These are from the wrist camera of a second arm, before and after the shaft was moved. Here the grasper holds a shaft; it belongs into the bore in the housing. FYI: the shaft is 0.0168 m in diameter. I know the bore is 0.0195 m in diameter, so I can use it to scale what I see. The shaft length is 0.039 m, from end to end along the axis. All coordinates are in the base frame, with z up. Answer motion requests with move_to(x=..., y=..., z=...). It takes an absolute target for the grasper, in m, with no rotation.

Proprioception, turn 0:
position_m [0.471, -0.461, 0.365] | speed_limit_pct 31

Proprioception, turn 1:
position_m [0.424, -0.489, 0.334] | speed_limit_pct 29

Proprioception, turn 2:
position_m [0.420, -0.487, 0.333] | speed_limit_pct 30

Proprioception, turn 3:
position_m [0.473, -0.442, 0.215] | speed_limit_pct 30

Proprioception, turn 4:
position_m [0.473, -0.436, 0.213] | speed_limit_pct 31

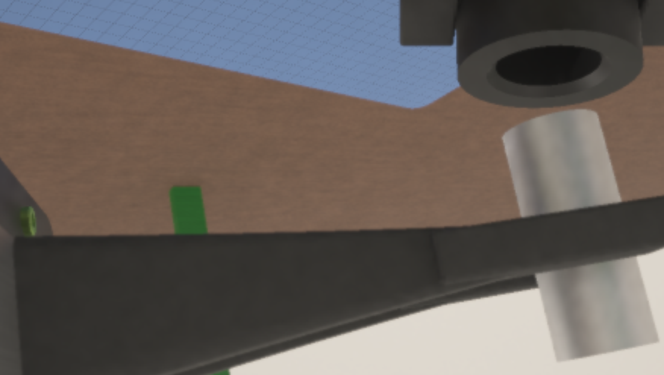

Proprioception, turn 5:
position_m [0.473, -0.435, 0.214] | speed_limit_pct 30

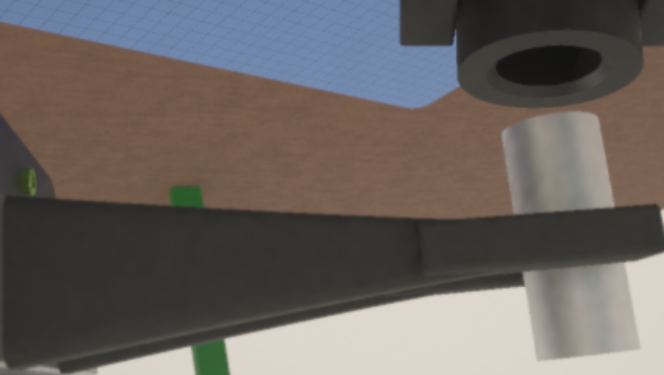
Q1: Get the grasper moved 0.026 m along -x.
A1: move_to(x=0.447, y=-0.435, z=0.214)
